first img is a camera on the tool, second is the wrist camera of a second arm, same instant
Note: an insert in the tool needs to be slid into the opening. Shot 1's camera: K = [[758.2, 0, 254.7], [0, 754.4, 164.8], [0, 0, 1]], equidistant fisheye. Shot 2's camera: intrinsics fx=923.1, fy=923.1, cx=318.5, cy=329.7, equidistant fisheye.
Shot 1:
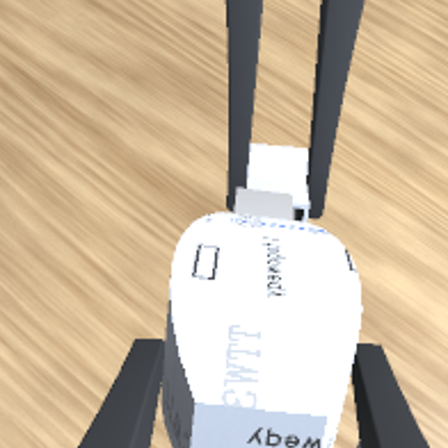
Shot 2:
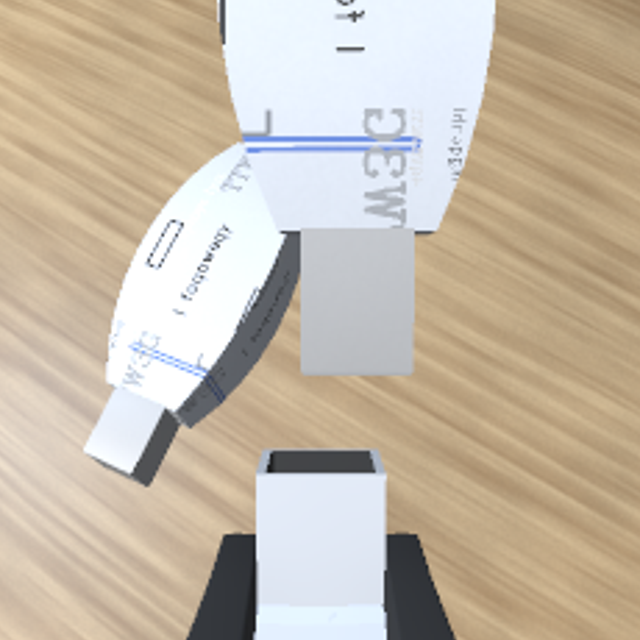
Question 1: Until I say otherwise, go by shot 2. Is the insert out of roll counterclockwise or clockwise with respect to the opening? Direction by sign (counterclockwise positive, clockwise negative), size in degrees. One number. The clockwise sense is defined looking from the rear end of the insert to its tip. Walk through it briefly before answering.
Across its tip, its midline runs from (306, 369) to (407, 370)
Matched to the opening, that would run from (306, 369) to (407, 369)
So it's rolled about 2° clockwise
Answer: -2

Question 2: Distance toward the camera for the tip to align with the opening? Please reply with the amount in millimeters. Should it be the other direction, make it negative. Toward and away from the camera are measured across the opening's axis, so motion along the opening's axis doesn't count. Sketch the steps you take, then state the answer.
Shot 2: tip at (356, 369), opening at (320, 461)
Shot 1: tip at (260, 215), opening at (274, 231)
Let g be the gap along the axis, d the offset away from shot 2's camera, and s the offset to the right in shot 2
s ≈ 4.6 mm
In shot 2 it looks 11.1 mm out along the axis: 0.98 g + 0.21 d = 11.1
In shot 1 it looks -4.0 mm out along the axis: 0.4 g + 0.91 d - 0.13 s = -4.0
Solving: g = 13.4 mm, d = -9.6 mm
Answer: -9.6

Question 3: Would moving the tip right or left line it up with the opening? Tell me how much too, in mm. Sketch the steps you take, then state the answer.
Tip at (356, 369), opening at (320, 461)
Gap along the axis ≈ 13.4 mm
Pushed straight in, it lands at (356, 477)
Its miss has a component of 35.5 px right
Scale that way ≈ 7.75 px/mm
Offset = 35.5 / 7.75 = 4.6 mm
Answer: Left, 4.6 mm

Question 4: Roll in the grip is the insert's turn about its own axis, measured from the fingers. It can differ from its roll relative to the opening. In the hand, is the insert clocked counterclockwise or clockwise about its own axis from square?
Clockwise

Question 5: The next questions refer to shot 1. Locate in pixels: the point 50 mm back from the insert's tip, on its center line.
(258, 321)

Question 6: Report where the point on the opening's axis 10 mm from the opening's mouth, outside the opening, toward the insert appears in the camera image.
(275, 247)

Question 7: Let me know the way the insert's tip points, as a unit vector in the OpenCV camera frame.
[0.01, -0.32, 0.95]

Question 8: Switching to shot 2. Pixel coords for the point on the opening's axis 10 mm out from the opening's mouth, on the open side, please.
(320, 387)

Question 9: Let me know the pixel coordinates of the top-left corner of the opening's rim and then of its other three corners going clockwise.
(273, 451), (367, 451), (372, 471), (268, 471)

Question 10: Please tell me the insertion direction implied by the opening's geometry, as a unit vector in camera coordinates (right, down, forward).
[0.00, 1.00, 0.07]

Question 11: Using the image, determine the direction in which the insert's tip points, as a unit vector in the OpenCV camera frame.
[0.00, 1.00, 0.07]

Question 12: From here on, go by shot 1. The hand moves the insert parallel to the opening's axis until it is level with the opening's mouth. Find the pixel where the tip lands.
(261, 195)

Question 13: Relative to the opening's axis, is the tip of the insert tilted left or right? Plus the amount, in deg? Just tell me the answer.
0°
